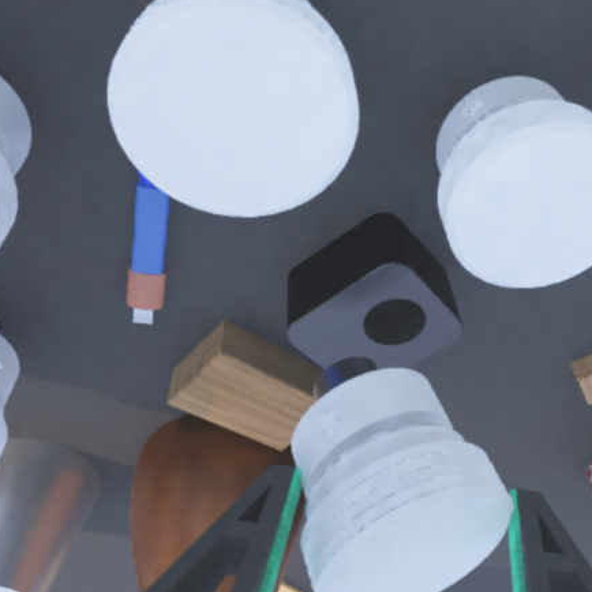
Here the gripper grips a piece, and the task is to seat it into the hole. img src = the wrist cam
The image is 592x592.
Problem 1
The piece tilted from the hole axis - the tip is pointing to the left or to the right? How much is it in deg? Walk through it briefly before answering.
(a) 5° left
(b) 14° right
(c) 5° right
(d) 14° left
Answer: Tip at (346, 380)
30 mm back along its center line: (391, 487)
If it were straight, that would be at (356, 493)
The difference has a component of 34.9 px to the right
At about 4.91 px/mm, that's 34.9 / 4.91 = 7.1 mm
Its rear end leans asin(7.1 / 30) = 14° that way, so its tip points to the left
=> d

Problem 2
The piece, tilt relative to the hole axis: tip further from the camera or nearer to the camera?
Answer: Nearer

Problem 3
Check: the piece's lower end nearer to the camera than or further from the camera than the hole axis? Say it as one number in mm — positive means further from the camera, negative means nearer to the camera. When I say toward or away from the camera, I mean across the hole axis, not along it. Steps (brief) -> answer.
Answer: Tip at (346, 380), hole at (394, 322)
Gap along the axis ≈ 20.0 mm
Pushed straight in, it lands at (341, 323)
Its miss has a component of 7.1 px nearer to the camera
Scale that way ≈ 2.7 px/mm
Offset = 7.1 / 2.7 = 2.6 mm
=> -2.6

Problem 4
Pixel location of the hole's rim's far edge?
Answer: (397, 344)

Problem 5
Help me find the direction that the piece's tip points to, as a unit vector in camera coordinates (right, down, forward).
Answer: [-0.39, -0.58, 0.71]

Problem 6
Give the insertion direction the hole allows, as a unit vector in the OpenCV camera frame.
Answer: [-0.16, -0.59, 0.79]
